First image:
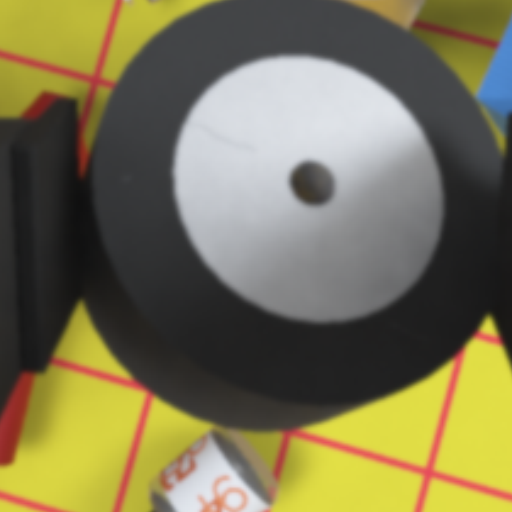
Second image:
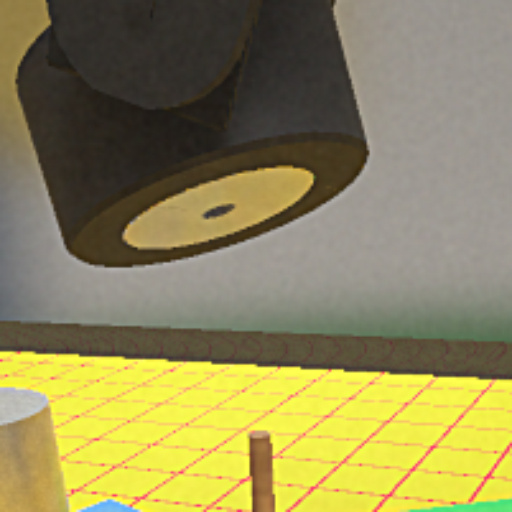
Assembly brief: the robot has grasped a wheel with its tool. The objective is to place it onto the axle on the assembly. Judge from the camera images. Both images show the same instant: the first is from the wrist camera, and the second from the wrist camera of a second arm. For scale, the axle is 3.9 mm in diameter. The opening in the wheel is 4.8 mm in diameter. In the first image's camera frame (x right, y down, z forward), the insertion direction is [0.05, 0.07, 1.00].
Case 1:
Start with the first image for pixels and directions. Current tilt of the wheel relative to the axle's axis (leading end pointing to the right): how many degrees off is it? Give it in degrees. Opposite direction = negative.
-17
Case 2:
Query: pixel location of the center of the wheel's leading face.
[256, 243]
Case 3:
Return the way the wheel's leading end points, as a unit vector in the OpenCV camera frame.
[-0.24, 0.35, 0.91]
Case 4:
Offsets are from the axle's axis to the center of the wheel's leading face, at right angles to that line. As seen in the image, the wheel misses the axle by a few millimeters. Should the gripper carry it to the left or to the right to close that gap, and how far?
To the right, 8 mm
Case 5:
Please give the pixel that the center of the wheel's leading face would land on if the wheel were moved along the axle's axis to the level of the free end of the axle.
[262, 243]
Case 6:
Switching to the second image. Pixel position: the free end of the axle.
[259, 434]
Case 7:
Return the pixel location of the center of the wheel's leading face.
[218, 211]
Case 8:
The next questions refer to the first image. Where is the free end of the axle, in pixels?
[313, 261]
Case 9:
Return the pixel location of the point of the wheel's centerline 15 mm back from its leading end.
[294, 203]
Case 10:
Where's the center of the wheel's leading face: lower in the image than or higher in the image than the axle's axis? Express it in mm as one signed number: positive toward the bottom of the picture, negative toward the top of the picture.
-3
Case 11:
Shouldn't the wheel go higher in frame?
No
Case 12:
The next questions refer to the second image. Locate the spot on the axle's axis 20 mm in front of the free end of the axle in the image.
[252, 305]
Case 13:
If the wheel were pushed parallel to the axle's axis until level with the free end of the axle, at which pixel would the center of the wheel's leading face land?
[235, 449]
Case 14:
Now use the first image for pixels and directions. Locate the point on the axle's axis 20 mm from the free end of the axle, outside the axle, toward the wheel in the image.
[317, 263]
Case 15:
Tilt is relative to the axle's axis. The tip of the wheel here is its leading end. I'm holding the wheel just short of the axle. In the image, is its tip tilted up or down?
Down
